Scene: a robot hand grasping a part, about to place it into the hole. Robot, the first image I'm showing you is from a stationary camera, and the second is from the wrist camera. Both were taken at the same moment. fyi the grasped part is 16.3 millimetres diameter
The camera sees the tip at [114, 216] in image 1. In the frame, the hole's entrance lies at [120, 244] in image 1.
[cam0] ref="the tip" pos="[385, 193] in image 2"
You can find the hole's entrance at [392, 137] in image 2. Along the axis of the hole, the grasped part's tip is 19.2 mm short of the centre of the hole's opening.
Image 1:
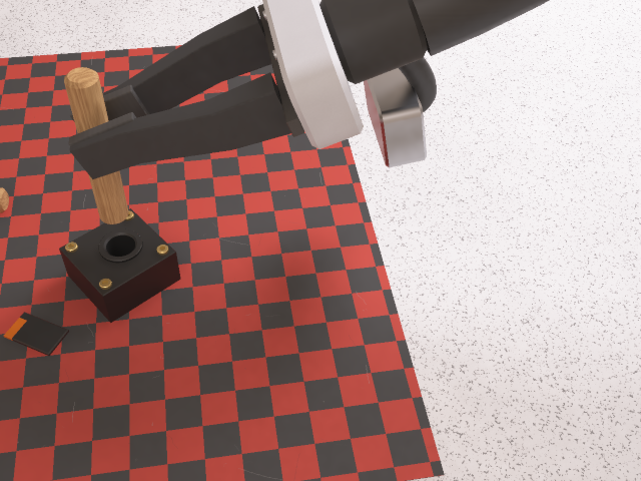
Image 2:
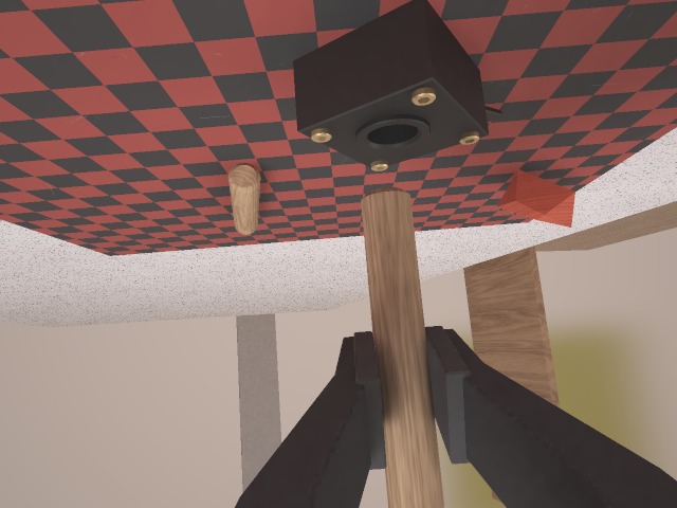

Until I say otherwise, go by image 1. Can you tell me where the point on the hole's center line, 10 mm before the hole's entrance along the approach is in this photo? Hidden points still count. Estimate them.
[117, 232]
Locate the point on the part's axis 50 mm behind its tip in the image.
[98, 149]
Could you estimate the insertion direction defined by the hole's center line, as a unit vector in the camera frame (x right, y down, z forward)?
[-0.02, 0.67, 0.74]
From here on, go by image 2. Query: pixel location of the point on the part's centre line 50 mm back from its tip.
[400, 347]
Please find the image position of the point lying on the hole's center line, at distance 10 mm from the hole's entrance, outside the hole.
[395, 165]
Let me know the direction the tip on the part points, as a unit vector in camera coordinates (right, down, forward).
[-0.08, -0.98, 0.18]
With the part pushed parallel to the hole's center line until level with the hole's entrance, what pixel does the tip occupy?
[379, 138]
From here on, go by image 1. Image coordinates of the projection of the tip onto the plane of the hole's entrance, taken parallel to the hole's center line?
[120, 238]
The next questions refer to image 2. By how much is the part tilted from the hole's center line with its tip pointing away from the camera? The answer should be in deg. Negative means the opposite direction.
0
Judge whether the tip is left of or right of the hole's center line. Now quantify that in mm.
left, 4 mm
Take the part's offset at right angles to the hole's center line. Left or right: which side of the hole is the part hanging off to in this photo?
left
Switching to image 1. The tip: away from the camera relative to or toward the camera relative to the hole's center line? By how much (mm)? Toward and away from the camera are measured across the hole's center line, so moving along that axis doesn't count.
away, 4 mm
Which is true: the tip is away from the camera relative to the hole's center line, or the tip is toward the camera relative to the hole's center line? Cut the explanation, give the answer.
away
